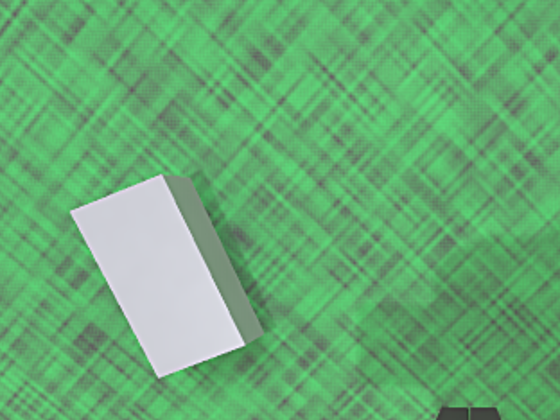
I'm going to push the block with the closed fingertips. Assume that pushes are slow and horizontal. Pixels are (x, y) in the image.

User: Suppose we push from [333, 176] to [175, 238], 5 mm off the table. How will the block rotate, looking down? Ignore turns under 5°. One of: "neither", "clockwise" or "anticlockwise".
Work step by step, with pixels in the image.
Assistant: In the image, it goes mostly left.
The center of mass is at [174, 277].
The push's line passes above the center of mass.
Pushing left, above the center of mass, turns it counterclockwise.
Answer: anticlockwise
